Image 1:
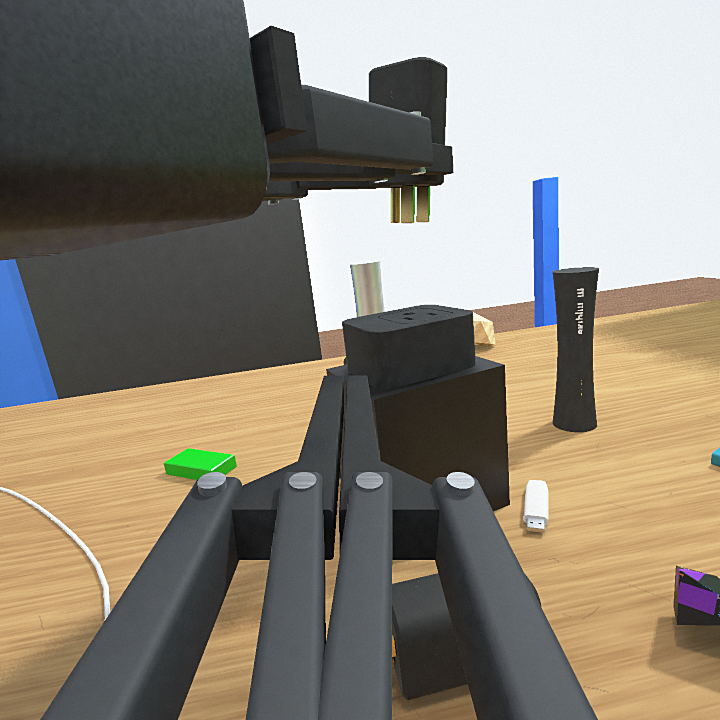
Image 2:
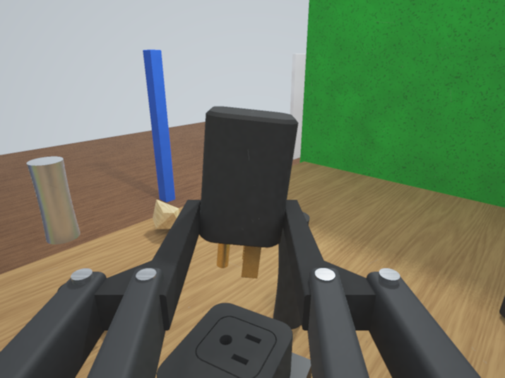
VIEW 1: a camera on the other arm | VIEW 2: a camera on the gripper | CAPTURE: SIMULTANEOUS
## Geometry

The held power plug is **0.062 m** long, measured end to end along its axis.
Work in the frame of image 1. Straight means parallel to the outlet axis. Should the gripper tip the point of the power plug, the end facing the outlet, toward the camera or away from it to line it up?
Toward the camera
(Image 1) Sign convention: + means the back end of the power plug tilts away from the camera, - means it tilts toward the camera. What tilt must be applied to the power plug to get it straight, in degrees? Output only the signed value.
+2
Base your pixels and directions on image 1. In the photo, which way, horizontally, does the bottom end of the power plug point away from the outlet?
Left
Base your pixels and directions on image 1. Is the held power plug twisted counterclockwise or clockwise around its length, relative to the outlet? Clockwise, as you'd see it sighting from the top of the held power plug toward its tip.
Counterclockwise
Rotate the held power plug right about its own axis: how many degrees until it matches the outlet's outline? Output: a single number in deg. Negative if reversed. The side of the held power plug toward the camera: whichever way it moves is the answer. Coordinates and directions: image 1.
-27
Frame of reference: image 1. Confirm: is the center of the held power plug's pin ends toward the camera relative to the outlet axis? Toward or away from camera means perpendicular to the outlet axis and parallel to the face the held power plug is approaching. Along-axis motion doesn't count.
Yes
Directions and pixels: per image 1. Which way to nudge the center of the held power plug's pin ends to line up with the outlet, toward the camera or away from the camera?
Away
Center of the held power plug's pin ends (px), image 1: [405, 222]
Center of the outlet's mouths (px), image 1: [414, 315]
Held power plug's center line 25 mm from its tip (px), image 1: [406, 163]
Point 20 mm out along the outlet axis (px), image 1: [411, 273]
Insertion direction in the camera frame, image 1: [0.12, 0.96, 0.26]
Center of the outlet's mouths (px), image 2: [236, 344]
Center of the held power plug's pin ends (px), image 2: [236, 267]
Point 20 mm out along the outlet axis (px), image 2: [236, 309]
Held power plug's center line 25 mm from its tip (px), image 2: [242, 210]
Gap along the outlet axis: 43.4 mm
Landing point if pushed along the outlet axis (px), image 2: [238, 347]
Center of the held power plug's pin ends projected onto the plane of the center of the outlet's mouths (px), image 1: [414, 315]
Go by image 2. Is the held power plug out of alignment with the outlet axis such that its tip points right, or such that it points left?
Left
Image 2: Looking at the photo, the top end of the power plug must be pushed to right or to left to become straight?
left
